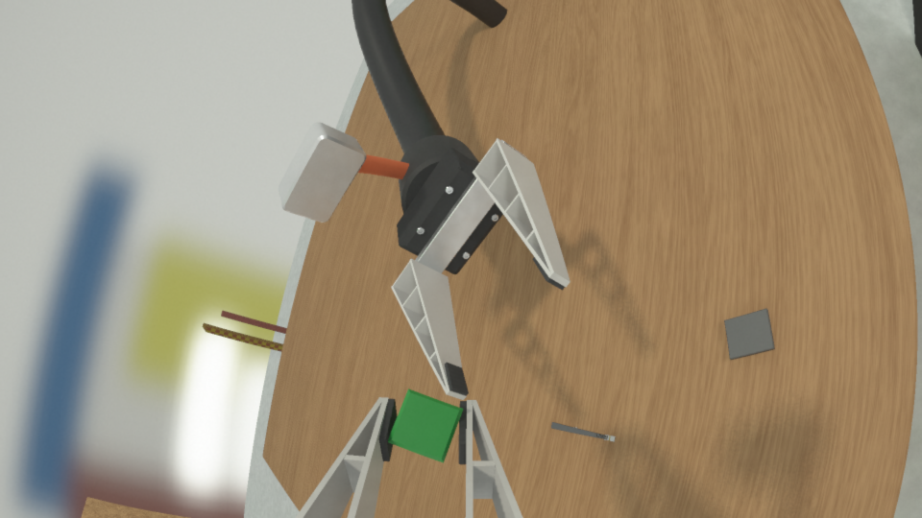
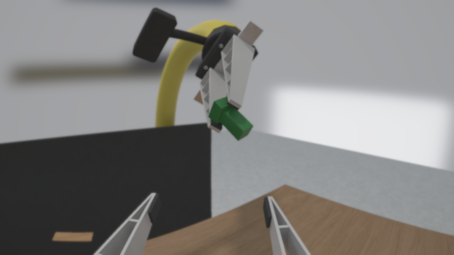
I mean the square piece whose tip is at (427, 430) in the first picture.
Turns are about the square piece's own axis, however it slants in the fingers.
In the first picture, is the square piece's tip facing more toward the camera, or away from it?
away
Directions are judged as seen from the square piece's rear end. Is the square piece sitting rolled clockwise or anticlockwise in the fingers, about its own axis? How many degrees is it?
18.7° clockwise
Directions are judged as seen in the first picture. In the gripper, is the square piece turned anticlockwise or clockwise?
clockwise
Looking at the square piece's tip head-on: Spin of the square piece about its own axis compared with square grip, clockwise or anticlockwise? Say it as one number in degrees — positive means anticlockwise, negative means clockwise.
18.7
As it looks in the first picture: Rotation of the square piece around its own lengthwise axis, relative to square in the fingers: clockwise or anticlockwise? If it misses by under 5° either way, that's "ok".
clockwise
